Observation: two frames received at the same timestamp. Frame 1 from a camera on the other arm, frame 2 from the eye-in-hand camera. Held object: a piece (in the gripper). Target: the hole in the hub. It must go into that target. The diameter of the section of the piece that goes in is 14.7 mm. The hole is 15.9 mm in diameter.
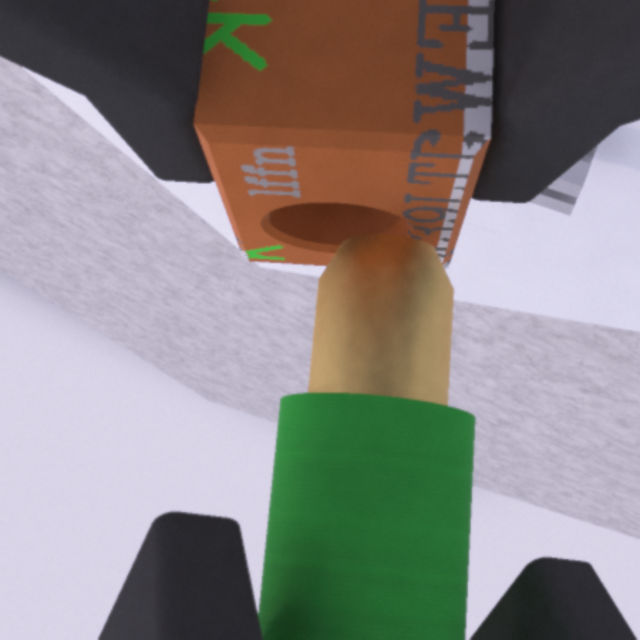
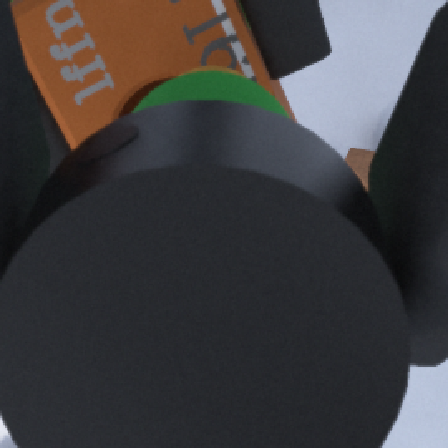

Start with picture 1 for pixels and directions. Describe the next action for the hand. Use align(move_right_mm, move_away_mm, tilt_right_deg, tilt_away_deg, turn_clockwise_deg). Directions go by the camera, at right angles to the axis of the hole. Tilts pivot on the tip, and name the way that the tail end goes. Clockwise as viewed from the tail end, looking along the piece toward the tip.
align(-5.8, 1.4, 1, -1, 0)
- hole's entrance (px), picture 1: [337, 230]
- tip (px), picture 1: [388, 249]
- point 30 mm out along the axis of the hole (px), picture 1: [317, 502]
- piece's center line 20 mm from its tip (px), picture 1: [374, 431]
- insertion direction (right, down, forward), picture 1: [0.10, -0.95, 0.29]
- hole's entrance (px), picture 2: [174, 141]
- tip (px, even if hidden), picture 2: [210, 116]
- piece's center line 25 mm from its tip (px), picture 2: [206, 185]
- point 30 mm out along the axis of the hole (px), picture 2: [164, 223]
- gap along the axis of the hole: 2 mm
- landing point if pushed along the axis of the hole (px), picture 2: [210, 111]
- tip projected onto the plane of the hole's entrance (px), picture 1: [389, 229]
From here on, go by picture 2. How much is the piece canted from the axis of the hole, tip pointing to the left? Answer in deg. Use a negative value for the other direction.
-1
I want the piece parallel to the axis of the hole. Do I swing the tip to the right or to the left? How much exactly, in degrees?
1 deg left
